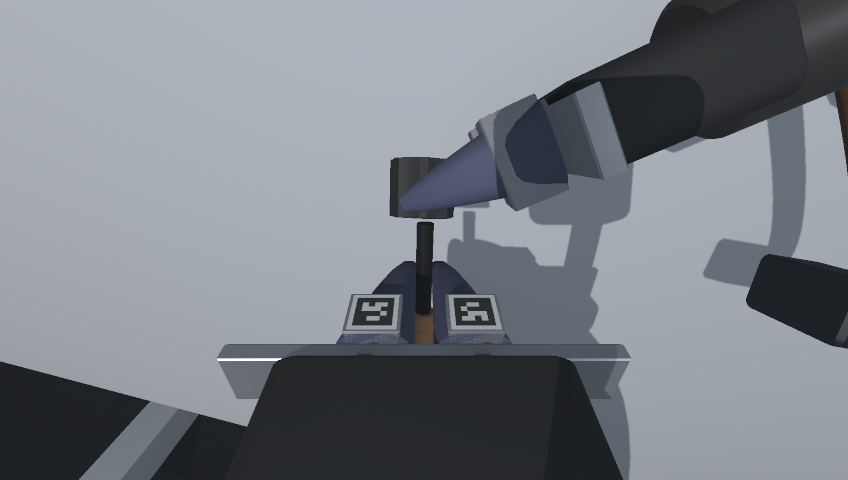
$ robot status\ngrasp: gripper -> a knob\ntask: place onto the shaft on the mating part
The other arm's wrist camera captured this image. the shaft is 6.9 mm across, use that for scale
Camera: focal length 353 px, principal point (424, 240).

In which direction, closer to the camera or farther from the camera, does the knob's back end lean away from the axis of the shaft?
Farther

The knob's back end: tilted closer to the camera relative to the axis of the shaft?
No

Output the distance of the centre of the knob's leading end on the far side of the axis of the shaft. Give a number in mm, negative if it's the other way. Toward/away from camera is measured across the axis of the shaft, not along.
+0.3

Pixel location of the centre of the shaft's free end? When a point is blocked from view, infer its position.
(425, 223)

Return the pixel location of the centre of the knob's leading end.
(421, 216)

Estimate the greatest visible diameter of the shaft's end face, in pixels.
17 px

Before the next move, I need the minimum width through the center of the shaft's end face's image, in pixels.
4 px

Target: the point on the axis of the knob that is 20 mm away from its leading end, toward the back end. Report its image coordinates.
(423, 166)

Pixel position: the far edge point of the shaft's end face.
(425, 221)

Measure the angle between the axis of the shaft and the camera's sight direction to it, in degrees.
75°

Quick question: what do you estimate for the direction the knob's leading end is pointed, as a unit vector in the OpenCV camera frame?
[-0.03, 0.99, 0.12]

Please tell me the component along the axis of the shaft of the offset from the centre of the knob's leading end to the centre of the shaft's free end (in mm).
2.6 mm

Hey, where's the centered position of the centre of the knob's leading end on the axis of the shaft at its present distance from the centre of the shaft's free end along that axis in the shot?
(425, 217)

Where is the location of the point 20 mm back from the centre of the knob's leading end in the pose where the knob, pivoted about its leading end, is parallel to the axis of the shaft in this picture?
(422, 166)

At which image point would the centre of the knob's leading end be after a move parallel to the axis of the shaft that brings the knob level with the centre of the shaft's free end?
(421, 223)

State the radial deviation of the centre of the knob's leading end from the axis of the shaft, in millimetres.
1.6 mm
